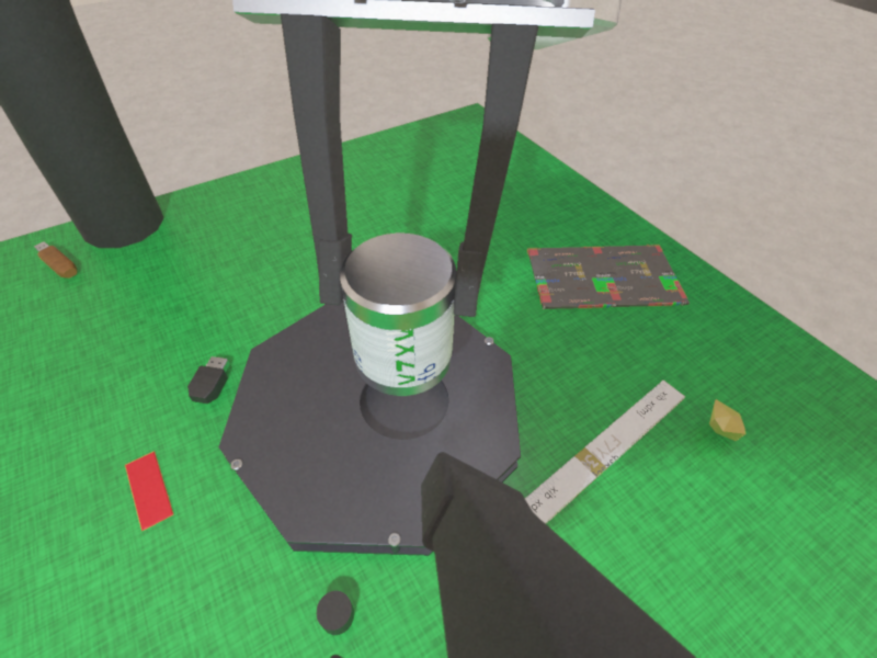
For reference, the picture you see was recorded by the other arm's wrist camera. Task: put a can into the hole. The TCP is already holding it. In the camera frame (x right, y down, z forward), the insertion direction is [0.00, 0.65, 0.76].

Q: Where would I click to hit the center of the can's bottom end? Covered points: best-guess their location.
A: (403, 357)
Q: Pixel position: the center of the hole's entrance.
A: (404, 399)
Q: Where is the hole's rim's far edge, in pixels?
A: (402, 363)
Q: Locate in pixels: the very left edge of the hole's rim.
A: (359, 402)
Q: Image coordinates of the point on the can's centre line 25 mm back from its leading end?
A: (401, 324)
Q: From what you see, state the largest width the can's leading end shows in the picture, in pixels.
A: 87
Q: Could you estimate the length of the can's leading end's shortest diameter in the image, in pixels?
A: 69
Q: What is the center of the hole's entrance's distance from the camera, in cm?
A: 31.8 cm
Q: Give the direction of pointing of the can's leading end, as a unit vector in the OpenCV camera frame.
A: [0.00, 0.65, 0.76]
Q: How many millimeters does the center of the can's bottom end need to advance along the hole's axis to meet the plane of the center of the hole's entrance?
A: 71 mm
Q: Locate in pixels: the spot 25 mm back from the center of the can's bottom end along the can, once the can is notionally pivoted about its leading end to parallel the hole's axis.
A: (401, 324)
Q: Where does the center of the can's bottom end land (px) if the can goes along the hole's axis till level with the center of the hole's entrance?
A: (407, 429)
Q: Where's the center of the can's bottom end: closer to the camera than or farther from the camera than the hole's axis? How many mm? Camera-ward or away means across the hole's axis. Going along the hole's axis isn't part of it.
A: 22 mm closer
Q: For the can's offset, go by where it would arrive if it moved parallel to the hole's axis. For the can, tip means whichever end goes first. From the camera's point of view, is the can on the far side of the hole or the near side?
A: The near side
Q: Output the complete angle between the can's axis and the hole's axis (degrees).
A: 0
